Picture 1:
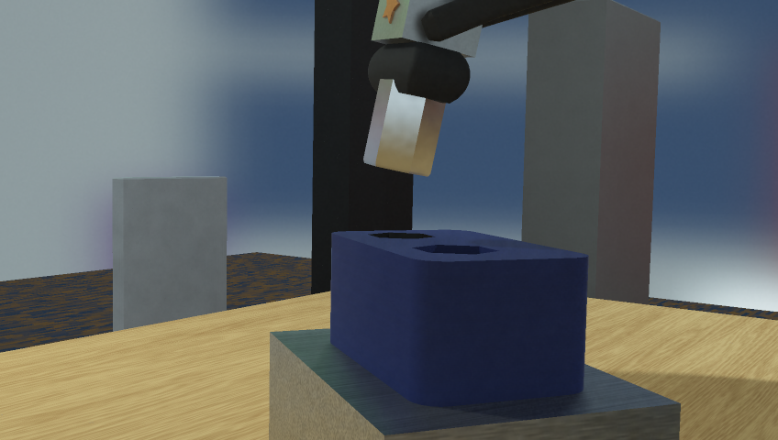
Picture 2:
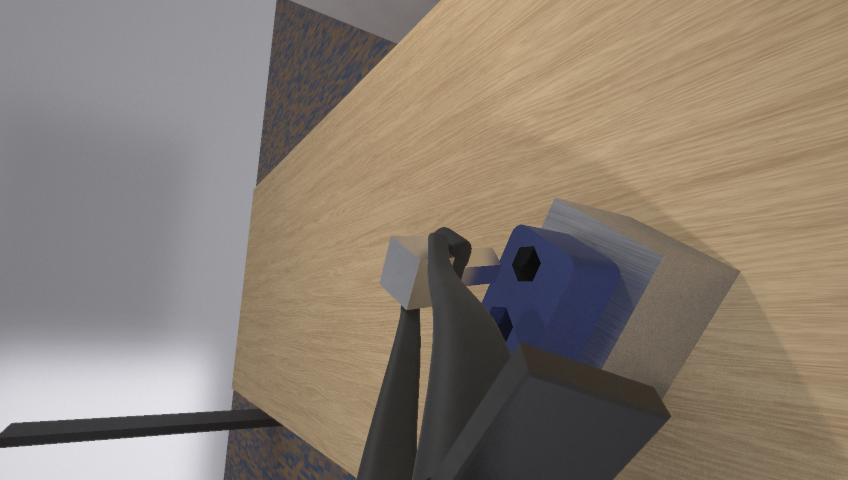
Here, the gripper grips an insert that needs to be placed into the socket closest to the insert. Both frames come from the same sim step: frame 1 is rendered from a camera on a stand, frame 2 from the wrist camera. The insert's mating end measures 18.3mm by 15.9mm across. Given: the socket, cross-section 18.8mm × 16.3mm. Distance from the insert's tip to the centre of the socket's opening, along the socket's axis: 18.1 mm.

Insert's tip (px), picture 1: [396, 169]
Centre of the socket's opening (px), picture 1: [401, 235]
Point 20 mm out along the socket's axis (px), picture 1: [402, 162]
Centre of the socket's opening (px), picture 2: [525, 264]
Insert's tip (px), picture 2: [487, 265]
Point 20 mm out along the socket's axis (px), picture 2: [492, 259]
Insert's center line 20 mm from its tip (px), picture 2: [454, 268]
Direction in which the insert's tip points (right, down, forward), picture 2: [0.78, -0.02, 0.62]
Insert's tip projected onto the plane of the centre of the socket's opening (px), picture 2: [516, 269]
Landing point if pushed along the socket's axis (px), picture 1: [394, 237]
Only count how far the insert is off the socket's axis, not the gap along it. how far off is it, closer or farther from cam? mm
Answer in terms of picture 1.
closer, 6 mm
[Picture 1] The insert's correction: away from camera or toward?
Away from the camera.
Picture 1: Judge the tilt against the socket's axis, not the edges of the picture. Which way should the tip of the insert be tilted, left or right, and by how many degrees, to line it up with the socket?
Right, 11 degrees
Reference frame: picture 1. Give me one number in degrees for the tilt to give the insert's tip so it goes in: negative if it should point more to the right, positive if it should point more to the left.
-11°
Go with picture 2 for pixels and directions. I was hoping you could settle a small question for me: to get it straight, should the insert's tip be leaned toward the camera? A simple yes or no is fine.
Yes
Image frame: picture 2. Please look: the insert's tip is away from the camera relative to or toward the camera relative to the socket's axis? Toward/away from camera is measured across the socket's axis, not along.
Away
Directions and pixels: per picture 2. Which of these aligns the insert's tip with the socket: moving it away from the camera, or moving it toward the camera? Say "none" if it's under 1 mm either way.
Toward
